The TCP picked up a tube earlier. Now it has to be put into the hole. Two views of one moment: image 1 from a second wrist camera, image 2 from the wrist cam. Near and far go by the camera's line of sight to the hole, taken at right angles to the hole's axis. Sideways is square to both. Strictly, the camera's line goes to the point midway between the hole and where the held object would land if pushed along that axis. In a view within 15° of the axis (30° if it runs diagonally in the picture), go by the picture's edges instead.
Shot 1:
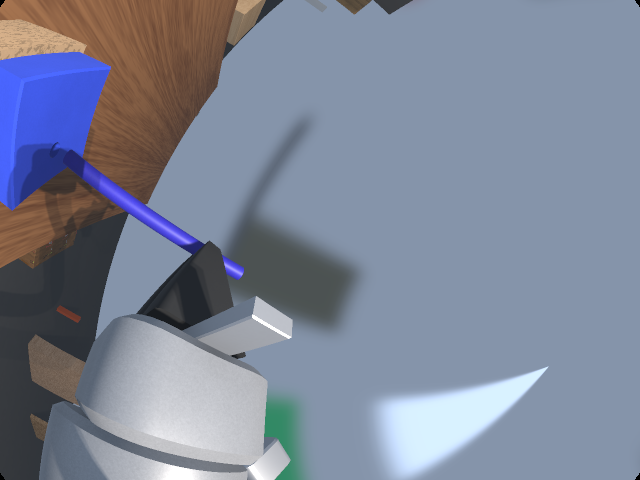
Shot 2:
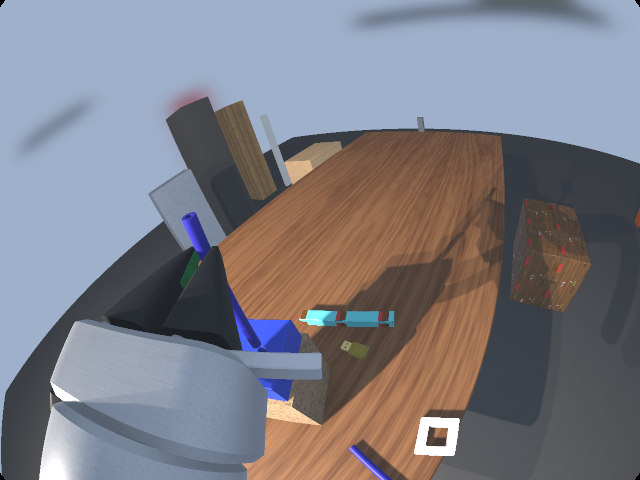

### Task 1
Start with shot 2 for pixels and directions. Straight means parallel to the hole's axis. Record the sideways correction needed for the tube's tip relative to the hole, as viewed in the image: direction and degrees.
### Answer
Right, 6°
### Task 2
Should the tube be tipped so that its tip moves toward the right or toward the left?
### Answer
Its tip should move toward the right.
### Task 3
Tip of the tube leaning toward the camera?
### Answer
No
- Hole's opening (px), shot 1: (54, 150)
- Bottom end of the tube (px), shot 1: (67, 156)
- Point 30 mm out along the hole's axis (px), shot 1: (93, 173)
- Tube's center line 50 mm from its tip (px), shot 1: (137, 209)
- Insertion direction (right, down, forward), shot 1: [-0.76, -0.42, -0.49]
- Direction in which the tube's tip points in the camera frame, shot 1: [-0.66, -0.51, -0.56]
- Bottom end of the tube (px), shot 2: (256, 344)
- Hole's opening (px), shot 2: (261, 350)
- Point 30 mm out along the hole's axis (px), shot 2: (243, 331)
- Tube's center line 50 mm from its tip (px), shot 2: (232, 305)
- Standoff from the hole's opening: 10.1 mm
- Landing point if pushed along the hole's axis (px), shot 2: (261, 350)
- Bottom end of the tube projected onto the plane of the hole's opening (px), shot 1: (55, 149)
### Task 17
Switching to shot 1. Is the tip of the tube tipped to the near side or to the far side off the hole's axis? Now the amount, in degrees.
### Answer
Near side, 6 degrees
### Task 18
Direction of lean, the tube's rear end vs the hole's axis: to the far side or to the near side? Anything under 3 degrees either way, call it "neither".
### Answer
Far side
